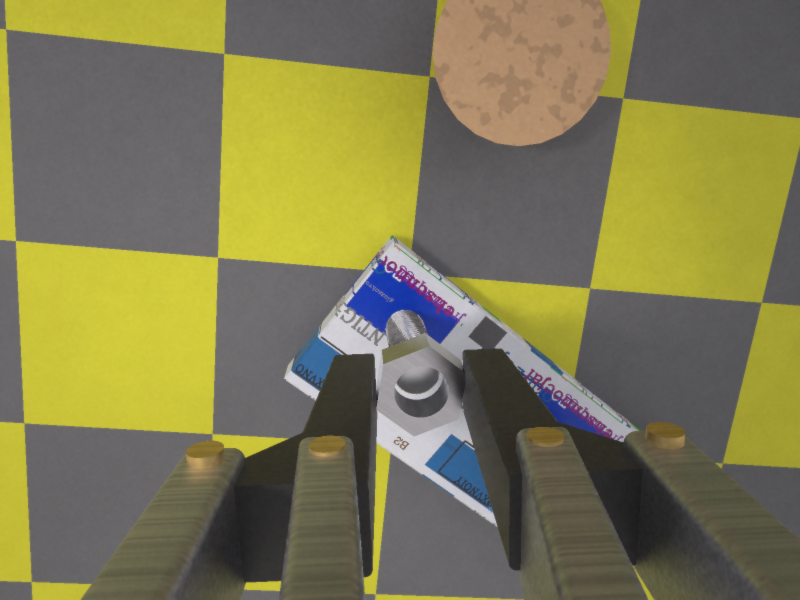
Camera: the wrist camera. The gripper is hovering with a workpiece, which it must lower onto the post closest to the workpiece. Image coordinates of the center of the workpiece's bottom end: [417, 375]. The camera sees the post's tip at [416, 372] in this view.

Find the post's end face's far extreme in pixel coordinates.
[422, 393]
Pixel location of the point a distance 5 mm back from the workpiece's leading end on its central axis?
[419, 385]
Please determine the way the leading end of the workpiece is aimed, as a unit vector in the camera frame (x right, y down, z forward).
[-0.07, -0.24, 0.97]
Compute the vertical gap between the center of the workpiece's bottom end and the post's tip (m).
0.002 m
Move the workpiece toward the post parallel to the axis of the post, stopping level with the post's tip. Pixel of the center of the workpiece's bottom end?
[416, 372]
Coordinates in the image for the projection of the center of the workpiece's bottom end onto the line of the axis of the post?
[417, 375]
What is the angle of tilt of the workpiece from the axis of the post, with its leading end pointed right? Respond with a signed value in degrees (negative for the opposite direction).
0
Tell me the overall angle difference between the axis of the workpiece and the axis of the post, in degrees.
0 degrees
